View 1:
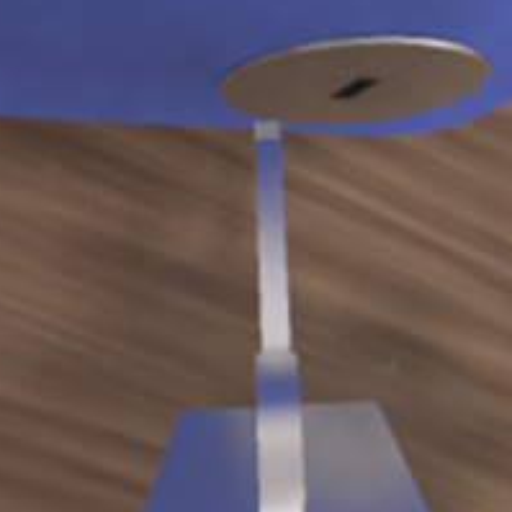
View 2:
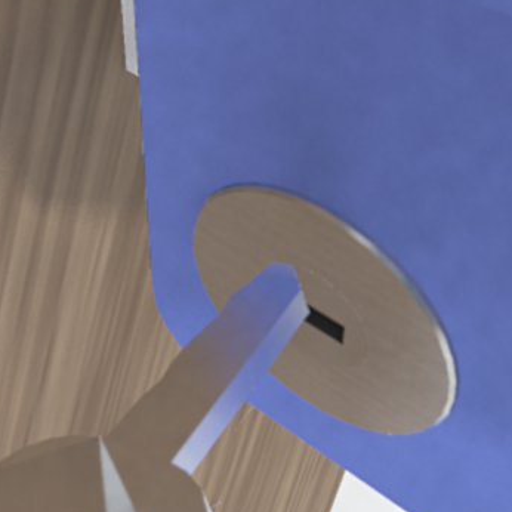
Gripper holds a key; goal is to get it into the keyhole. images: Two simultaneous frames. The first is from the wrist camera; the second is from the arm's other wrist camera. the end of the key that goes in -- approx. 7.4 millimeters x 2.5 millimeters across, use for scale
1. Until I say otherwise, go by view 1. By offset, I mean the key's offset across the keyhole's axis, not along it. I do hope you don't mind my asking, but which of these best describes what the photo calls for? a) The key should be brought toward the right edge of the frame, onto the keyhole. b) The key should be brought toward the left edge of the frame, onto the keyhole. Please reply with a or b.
a

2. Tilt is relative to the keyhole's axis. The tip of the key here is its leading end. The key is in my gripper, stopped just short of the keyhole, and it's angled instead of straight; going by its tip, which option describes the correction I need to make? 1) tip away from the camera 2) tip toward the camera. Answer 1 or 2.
2

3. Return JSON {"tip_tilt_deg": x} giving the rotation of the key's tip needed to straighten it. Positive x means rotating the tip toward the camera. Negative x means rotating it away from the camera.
{"tip_tilt_deg": 7.0}

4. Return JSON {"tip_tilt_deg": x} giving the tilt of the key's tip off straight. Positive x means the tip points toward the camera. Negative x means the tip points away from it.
{"tip_tilt_deg": -7.0}

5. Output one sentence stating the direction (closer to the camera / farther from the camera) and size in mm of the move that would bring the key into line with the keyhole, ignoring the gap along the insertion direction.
Move it 5 mm farther from the camera.

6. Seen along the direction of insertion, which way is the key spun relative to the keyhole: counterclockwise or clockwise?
It's spun counterclockwise.

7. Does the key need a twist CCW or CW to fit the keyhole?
It needs a 23.7° twist CW.
